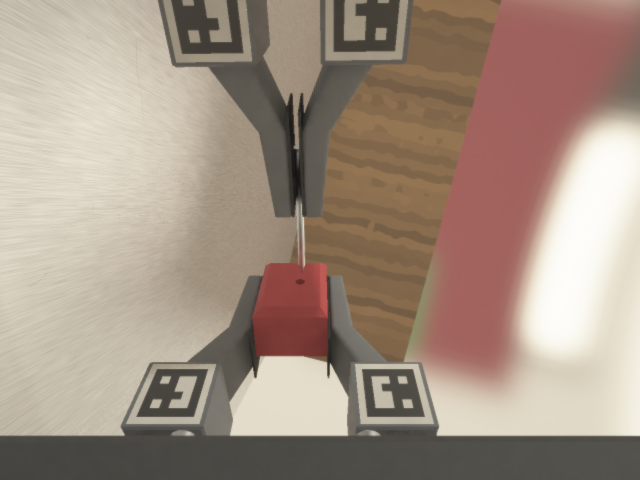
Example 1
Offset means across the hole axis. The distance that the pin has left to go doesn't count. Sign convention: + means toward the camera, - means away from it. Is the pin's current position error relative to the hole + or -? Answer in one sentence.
The error is -.
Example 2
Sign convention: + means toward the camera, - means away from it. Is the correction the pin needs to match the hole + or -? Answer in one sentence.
The correction is +.
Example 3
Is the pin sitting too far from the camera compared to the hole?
Yes
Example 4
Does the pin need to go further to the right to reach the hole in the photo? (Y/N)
N
